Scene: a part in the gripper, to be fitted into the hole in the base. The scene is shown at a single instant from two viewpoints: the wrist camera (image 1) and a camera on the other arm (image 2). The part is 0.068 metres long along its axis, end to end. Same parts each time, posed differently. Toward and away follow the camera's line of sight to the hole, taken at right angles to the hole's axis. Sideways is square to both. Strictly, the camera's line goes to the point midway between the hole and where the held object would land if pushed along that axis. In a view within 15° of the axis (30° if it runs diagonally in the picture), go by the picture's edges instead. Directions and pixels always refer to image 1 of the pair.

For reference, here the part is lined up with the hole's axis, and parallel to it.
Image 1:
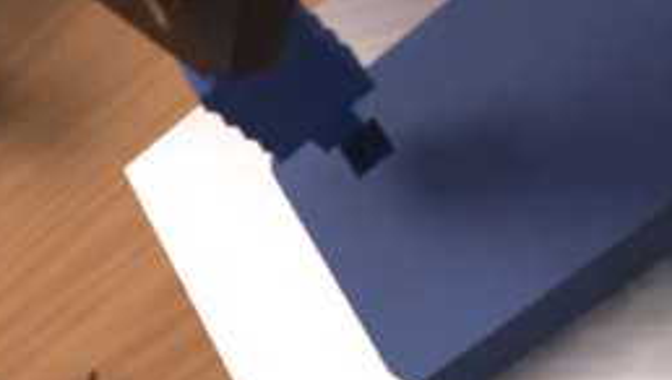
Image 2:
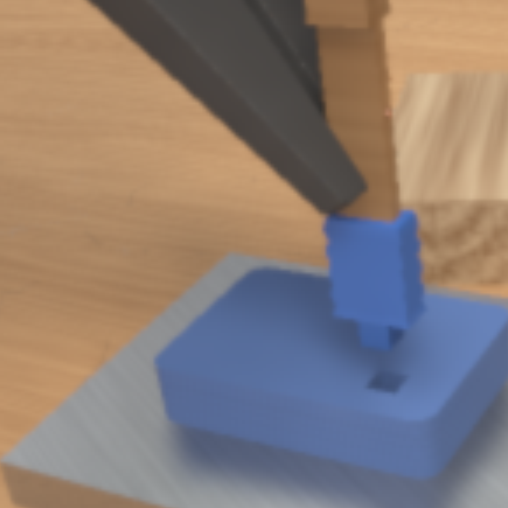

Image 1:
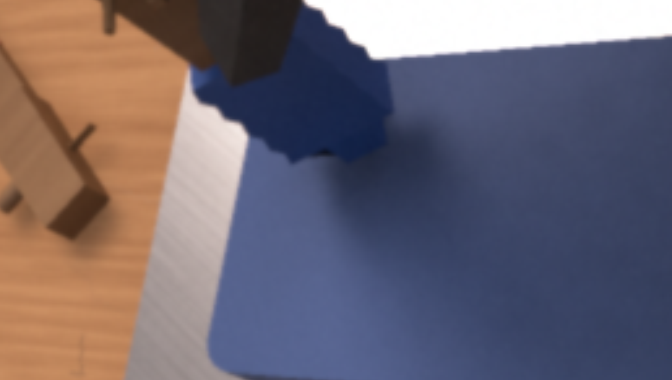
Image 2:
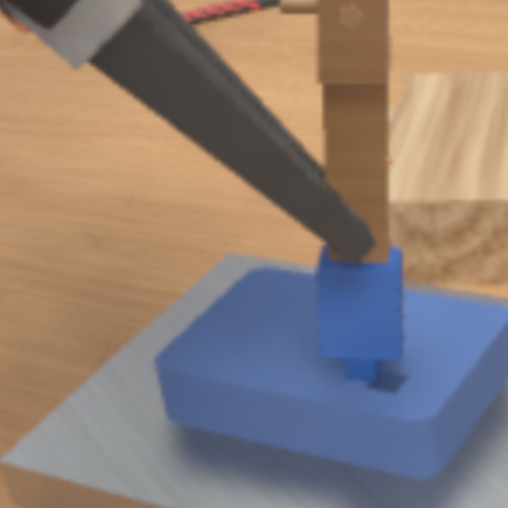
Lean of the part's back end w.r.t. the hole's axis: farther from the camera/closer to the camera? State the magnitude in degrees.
7 deg farther
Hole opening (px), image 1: [331, 133]

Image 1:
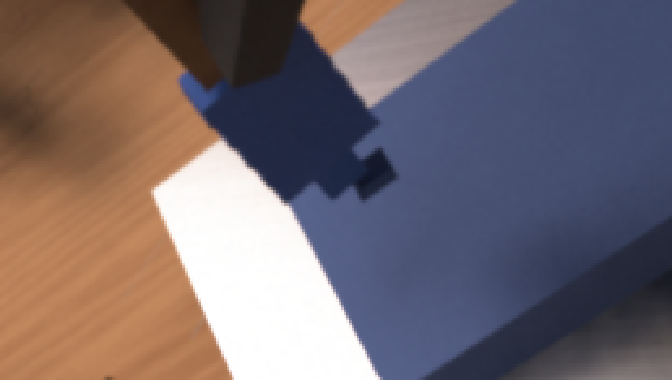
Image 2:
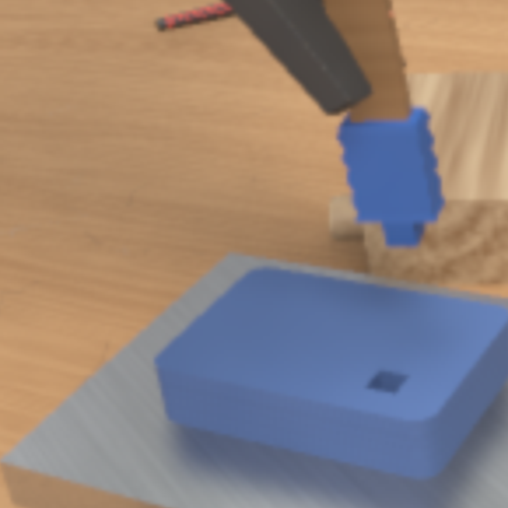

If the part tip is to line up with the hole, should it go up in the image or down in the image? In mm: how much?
2 mm up

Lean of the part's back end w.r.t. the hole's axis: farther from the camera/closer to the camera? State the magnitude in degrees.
5 deg farther
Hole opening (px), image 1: [371, 174]

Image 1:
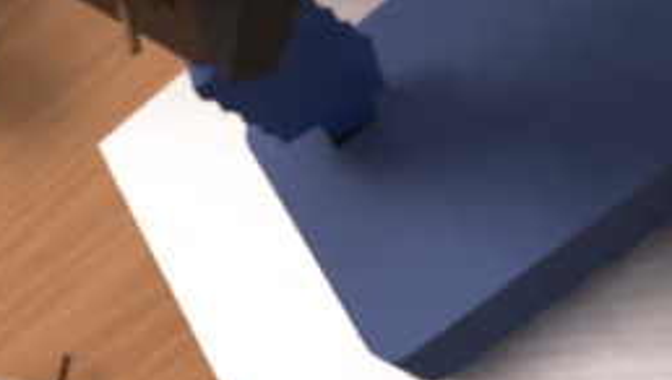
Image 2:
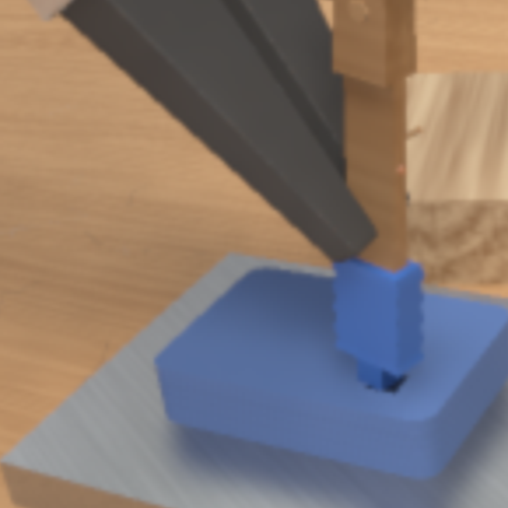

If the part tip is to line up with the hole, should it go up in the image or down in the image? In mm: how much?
1 mm down

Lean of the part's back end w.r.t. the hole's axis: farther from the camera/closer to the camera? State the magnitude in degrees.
1 deg farther
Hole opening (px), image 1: [344, 117]
